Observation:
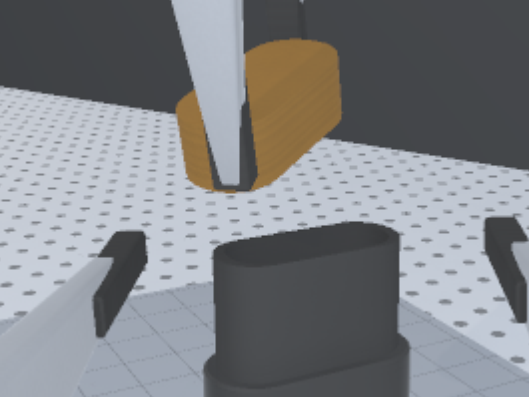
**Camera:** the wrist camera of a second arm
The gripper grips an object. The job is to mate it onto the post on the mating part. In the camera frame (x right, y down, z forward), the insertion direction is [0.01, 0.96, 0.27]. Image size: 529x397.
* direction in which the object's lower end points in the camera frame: [0.08, 0.85, 0.52]

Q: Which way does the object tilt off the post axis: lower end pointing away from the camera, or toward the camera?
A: away

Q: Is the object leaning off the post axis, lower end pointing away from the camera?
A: yes

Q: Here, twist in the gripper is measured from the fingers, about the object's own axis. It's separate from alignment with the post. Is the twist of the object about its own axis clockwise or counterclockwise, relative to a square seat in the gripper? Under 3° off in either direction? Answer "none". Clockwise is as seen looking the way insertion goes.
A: clockwise
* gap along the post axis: 16.7 mm
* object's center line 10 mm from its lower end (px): (262, 99)

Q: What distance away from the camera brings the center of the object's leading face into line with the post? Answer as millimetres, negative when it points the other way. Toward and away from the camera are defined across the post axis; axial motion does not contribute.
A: -15.9

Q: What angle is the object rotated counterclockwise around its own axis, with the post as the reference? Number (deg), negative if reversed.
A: 32
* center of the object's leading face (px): (267, 142)
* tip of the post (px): (308, 242)
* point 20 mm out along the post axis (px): (307, 143)

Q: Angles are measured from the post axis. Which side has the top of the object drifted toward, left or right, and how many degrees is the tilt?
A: Left, 5°
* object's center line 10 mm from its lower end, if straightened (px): (266, 94)

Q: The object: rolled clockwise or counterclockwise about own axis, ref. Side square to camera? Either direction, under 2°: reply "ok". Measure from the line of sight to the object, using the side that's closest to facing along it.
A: clockwise
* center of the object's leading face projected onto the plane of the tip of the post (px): (268, 219)
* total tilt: 16°
